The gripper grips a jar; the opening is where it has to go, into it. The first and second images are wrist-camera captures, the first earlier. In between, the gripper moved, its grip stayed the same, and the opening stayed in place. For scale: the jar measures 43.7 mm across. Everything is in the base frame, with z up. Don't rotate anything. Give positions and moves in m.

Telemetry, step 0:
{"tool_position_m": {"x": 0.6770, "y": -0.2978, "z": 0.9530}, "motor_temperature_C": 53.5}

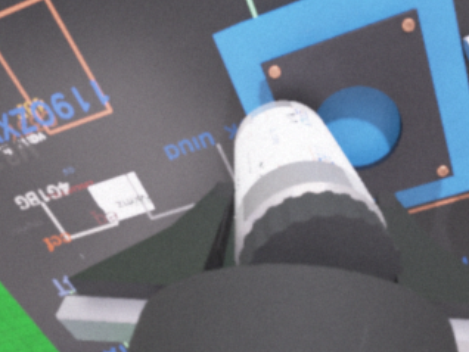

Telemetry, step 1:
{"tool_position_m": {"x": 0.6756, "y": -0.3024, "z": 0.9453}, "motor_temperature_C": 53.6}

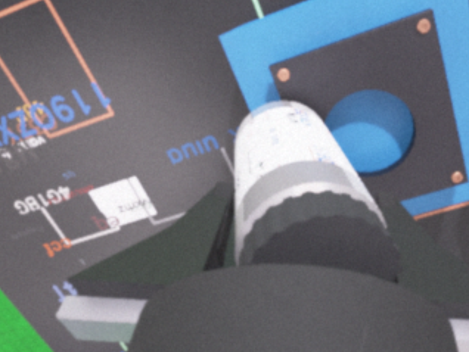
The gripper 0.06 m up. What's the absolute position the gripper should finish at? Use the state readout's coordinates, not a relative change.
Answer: {"x": 0.6756, "y": -0.3024, "z": 1.0053}
